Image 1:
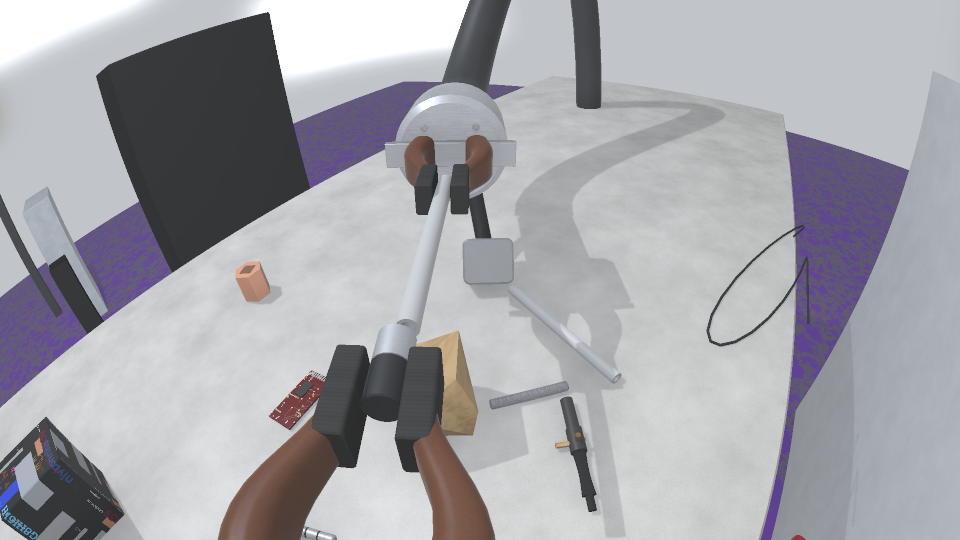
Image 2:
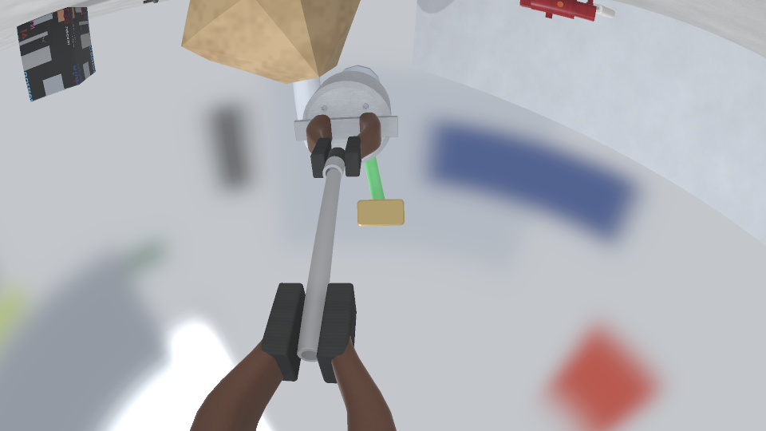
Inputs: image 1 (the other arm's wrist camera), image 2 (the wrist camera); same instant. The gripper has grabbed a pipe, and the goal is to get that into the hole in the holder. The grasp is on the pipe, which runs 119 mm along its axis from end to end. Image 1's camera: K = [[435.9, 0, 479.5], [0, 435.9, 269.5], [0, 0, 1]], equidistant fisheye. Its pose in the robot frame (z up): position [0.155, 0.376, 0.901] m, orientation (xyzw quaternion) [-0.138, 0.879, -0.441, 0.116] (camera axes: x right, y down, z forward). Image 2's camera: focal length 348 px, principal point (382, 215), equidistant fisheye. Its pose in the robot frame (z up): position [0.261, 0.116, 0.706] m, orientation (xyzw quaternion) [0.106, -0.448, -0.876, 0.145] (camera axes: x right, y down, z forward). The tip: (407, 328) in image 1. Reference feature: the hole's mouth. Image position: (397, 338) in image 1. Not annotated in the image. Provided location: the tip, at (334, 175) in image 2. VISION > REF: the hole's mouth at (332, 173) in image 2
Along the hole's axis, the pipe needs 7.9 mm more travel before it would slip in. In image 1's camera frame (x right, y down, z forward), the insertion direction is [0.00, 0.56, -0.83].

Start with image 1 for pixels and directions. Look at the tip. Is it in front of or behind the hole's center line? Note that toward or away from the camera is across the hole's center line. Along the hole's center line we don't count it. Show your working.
Image 1: tip at (407, 328), hole at (397, 338)
Image 2: tip at (334, 175), hole at (332, 173)
Let g be the gap along the axis, d the offset away from image 1's camera, and s the offset to the right in image 1
s ≈ 2.7 mm
In image 1 it looks 4.0 mm out along the axis: 0.7 g - 0.72 d + 0.01 s = 4.0
In image 2 it looks 1.0 mm across the axis (right is positive): -0.56 d + 0.83 s = 1.0
Solving: g = 8.0 mm, d = 2.2 mm
=> Behind
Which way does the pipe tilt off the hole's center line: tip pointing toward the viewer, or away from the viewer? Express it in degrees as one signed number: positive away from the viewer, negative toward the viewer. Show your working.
Tip at (407, 328)
50 mm back along its center line: (428, 247)
If it were straight, that would be at (423, 249)
The difference has a component of 3.3 px toward the viewer
At about 2.01 px/mm, that's 3.3 / 2.01 = 1.6 mm
Its tail end leans asin(1.6 / 50) = 2° that way, so its tip points away from the viewer
=> 2
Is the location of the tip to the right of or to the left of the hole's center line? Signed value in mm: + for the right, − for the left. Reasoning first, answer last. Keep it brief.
Tip at (407, 328), hole at (397, 338)
Gap along the axis ≈ 7.9 mm
Pushed straight in, it lands at (404, 344)
Its miss has a component of 8.5 px to the right
Scale that way ≈ 3.15 px/mm
Offset = 8.5 / 3.15 = 2.7 mm
=> 2.7
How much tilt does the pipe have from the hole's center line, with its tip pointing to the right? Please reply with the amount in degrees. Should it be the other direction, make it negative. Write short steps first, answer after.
Tip at (407, 328)
50 mm back along its center line: (428, 247)
If it were straight, that would be at (423, 249)
The difference has a component of 4.1 px to the right
At about 2.36 px/mm, that's 4.1 / 2.36 = 1.7 mm
Its tail end leans asin(1.7 / 50) = 2° that way, so its tip points to the left
=> -2
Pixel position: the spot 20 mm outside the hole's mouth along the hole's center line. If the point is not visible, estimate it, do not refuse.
(405, 299)
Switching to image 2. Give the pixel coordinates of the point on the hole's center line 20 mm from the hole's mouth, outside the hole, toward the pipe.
(328, 189)
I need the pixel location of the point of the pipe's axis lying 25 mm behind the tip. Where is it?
(330, 198)
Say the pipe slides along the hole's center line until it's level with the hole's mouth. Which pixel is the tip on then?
(335, 169)
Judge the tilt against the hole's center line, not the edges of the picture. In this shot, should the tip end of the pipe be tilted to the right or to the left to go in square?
It should be tilted to the right.
